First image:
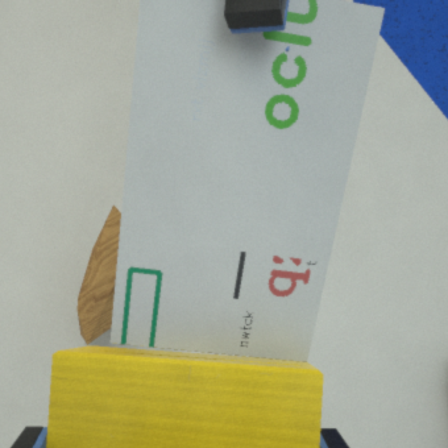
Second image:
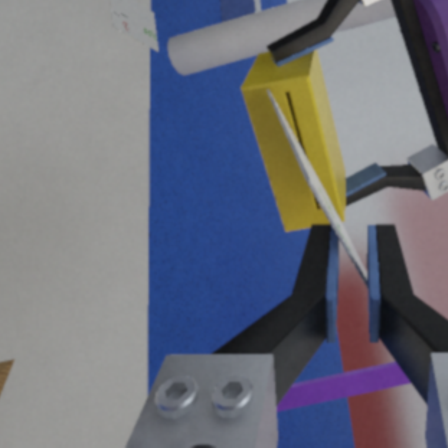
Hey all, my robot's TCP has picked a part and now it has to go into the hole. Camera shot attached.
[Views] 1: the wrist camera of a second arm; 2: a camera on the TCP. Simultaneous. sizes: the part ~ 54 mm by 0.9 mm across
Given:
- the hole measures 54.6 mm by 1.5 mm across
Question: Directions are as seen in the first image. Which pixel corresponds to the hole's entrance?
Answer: [196, 357]
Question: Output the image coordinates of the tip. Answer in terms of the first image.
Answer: [210, 352]
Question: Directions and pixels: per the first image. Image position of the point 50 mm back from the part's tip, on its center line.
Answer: [240, 159]
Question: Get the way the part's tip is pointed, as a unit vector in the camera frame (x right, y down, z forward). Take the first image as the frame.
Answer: [-0.13, 0.95, 0.27]
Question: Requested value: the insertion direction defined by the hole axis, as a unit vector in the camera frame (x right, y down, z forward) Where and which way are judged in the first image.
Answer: [-0.06, 1.00, -0.02]
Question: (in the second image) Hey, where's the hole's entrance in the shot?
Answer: [303, 154]
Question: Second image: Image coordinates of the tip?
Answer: [300, 148]
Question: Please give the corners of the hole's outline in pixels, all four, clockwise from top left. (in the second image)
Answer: [285, 95], [289, 94], [319, 207], [316, 208]
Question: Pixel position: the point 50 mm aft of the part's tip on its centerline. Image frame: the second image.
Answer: [327, 204]
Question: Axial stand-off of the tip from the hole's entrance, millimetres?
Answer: 1.6 mm
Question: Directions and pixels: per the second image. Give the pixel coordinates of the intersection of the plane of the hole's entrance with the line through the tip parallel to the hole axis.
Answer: [300, 146]
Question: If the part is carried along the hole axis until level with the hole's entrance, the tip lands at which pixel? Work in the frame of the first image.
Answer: [210, 358]
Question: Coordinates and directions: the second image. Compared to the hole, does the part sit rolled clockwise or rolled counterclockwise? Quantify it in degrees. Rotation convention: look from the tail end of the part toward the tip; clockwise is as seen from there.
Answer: Counterclockwise, 13 degrees
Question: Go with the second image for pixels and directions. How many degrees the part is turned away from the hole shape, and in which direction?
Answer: 13° counterclockwise
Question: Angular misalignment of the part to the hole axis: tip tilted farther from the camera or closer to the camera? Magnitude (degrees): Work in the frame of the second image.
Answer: Farther, 12 degrees
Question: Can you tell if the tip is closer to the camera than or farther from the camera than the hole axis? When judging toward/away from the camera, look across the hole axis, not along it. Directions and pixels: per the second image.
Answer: Closer
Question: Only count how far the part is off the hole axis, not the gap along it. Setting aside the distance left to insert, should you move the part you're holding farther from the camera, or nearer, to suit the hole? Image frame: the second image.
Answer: Farther
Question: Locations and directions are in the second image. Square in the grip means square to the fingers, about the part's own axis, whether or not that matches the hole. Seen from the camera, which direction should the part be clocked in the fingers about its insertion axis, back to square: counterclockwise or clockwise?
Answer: clockwise
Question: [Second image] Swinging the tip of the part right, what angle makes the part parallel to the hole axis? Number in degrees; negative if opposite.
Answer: 13
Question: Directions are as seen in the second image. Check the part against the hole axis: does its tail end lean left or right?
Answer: Right
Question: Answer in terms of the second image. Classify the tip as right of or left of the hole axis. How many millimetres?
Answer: Left, 1.6 mm
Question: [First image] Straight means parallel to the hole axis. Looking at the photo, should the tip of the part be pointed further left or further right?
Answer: It should be pointed further right.
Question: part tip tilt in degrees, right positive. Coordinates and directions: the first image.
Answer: -5
